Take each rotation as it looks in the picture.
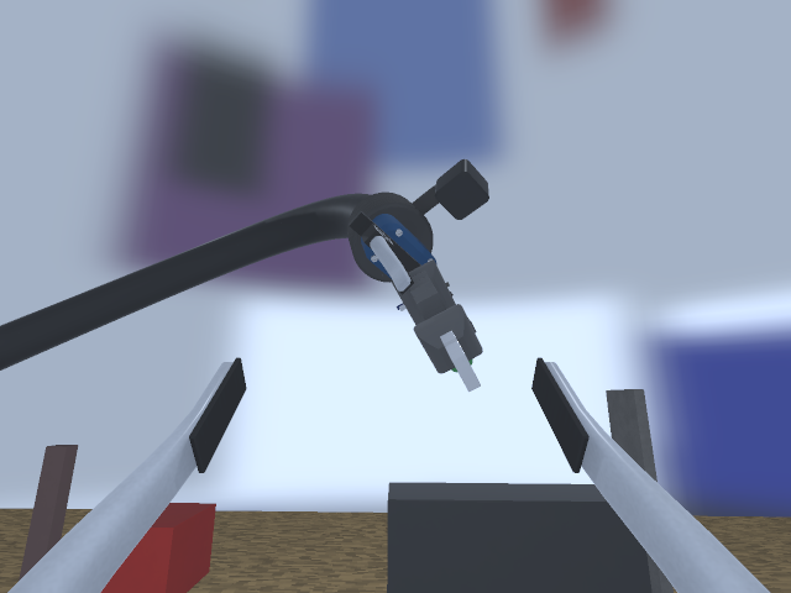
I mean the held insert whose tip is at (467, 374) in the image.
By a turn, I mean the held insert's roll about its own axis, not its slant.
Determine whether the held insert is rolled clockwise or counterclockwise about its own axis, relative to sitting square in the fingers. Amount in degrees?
clockwise, 18.8 degrees
